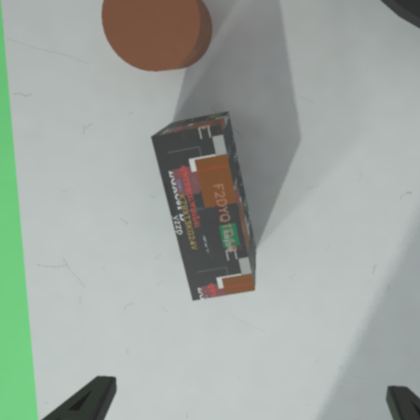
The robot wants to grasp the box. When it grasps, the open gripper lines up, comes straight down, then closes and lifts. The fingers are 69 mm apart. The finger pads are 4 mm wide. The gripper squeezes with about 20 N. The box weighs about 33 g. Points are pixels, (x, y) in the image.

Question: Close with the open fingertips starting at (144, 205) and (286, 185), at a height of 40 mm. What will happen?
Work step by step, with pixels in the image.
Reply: Way in: clear.
The fingers overlap it by 13 mm from their tips.
Width at the pads: 30 mm
Once gripped, the pads press on it head-on.
Weight: about 33 g
Center of mass: (211, 201), 6 mm horizontally from the middle of where it's gripped
The pads can hold that.
Answer: It's held firmly, and lifts cleanly.
